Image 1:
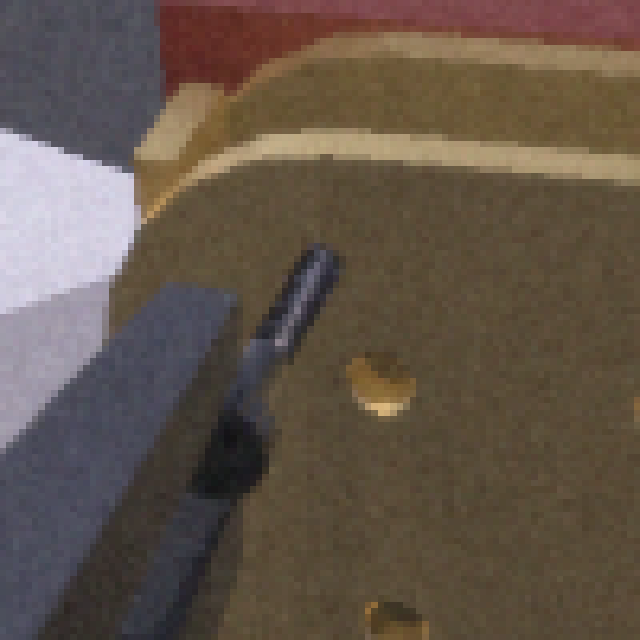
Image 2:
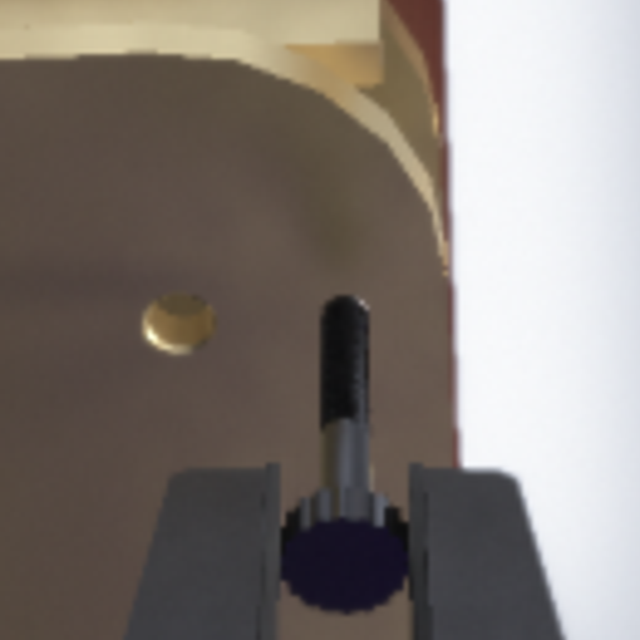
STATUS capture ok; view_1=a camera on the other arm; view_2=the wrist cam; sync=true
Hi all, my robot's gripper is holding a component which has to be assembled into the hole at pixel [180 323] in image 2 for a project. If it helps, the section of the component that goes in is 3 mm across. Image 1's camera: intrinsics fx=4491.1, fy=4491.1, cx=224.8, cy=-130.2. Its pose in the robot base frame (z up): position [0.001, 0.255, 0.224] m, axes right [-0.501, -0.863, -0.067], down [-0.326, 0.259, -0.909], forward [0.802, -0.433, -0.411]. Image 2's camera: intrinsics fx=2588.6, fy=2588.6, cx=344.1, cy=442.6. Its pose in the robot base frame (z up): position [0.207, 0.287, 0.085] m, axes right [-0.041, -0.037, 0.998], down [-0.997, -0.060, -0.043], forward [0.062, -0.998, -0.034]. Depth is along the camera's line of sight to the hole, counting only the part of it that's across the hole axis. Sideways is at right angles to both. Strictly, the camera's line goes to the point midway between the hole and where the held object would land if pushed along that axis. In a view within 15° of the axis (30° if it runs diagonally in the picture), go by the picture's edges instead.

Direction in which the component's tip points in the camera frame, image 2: [0.00, -0.63, 0.78]
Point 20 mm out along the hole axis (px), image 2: (162, 530)
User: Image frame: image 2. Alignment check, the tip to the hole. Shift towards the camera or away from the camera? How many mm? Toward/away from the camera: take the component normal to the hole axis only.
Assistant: 3.6 mm away
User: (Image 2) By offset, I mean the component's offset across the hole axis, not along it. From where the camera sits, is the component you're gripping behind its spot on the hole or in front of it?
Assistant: In front
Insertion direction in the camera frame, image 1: [0.30, -0.41, 0.86]
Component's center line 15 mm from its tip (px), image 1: (253, 380)
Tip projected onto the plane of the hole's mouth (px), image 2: (344, 283)
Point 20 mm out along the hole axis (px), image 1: (292, 544)
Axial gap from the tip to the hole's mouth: 3.1 mm
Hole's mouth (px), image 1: (379, 382)
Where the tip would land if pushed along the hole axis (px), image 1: (335, 240)
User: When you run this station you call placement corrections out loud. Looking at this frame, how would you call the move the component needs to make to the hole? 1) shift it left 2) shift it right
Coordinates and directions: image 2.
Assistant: 1
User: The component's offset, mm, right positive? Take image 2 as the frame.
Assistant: 10.2 mm
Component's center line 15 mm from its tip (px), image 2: (344, 468)
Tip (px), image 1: (322, 263)
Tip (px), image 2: (344, 313)
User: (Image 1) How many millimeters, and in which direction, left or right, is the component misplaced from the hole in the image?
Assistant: 7.1 mm, left
